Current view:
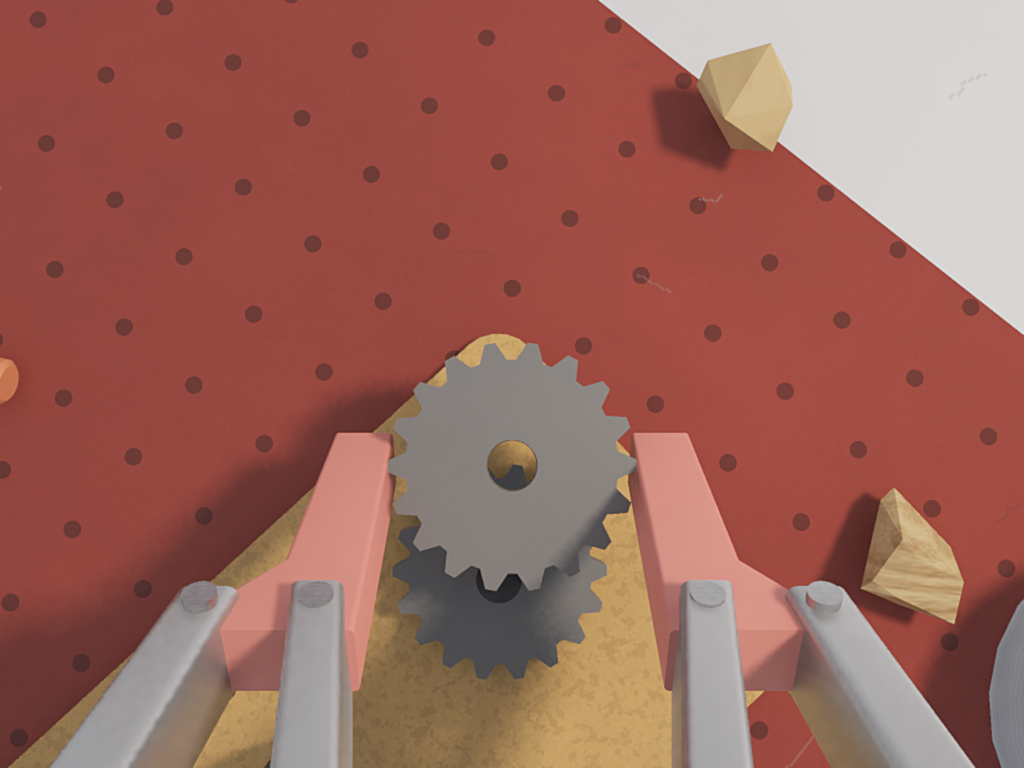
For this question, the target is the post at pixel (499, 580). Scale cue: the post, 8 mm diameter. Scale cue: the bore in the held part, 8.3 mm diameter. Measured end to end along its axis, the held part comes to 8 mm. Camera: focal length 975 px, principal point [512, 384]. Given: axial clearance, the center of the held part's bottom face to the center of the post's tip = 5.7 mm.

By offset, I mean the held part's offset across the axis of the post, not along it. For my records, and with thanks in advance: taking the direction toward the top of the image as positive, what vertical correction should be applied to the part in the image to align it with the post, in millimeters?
-20.0 mm

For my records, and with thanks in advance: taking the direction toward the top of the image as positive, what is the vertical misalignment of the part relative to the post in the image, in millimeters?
+20.0 mm

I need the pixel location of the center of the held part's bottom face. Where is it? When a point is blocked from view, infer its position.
[512, 465]

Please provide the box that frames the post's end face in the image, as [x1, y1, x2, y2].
[476, 556, 521, 603]

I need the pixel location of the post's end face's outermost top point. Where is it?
[499, 556]

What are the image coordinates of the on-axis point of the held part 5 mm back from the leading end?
[511, 465]

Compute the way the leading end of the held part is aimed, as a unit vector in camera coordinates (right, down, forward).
[0.00, 0.07, 1.00]

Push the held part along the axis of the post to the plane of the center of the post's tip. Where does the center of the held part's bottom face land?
[512, 464]

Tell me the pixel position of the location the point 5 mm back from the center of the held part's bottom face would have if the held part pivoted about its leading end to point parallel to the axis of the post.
[512, 465]

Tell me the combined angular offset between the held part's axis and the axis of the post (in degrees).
0.1 degrees
